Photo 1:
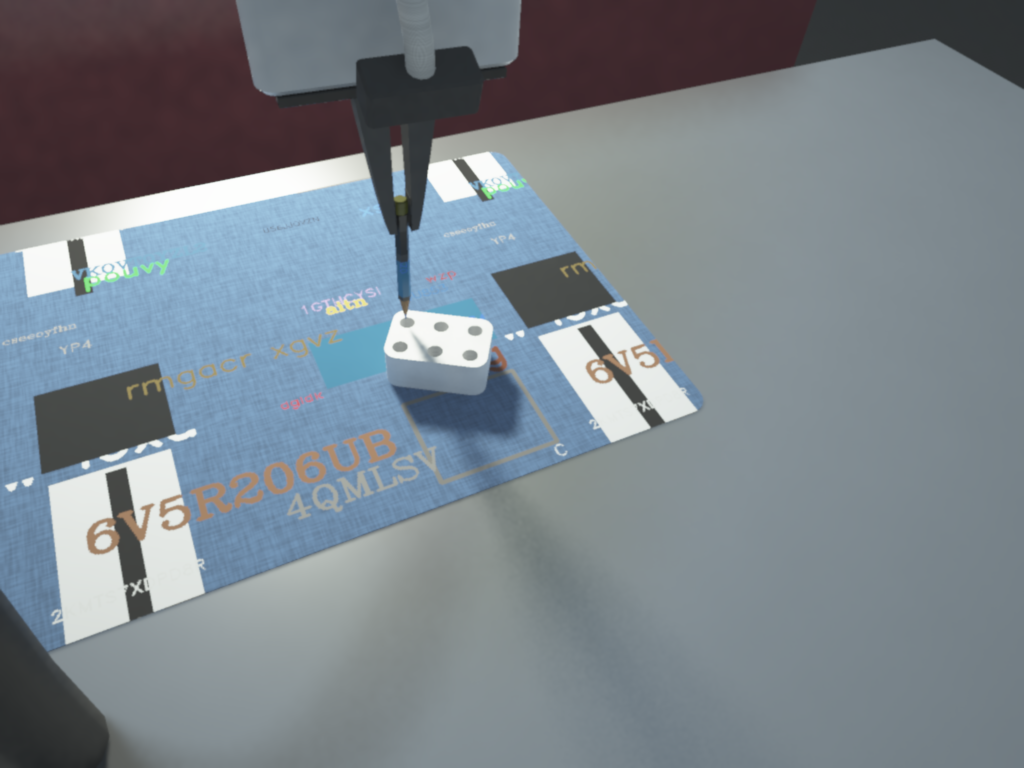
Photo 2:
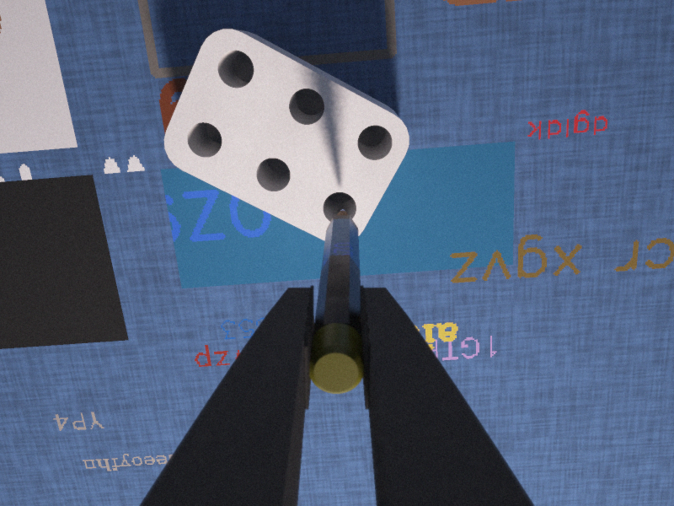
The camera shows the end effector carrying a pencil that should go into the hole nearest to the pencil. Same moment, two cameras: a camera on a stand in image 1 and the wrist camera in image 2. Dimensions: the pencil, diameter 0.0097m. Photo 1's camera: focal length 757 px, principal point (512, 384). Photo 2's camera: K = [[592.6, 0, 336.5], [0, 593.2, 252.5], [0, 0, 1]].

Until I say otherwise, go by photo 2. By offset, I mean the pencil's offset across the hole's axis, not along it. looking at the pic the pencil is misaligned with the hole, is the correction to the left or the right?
to the left
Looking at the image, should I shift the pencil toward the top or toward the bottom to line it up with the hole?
Shift it toward the bottom of the image.
